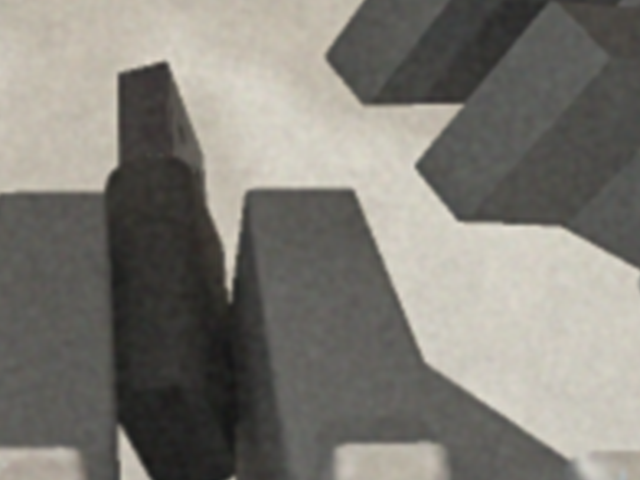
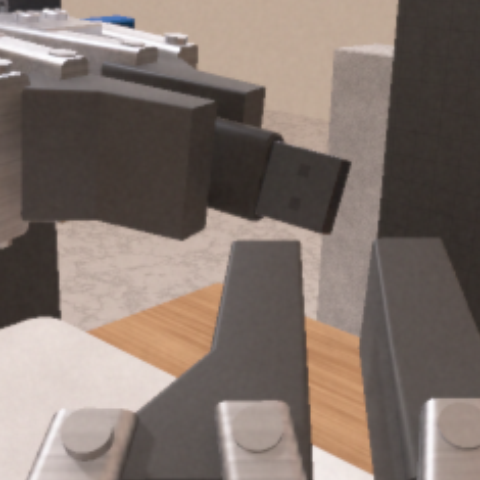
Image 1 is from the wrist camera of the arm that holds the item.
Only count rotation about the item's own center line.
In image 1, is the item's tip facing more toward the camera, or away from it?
away
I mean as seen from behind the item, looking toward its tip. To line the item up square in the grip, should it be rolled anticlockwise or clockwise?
clockwise
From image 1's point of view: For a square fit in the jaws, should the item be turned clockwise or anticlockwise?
clockwise
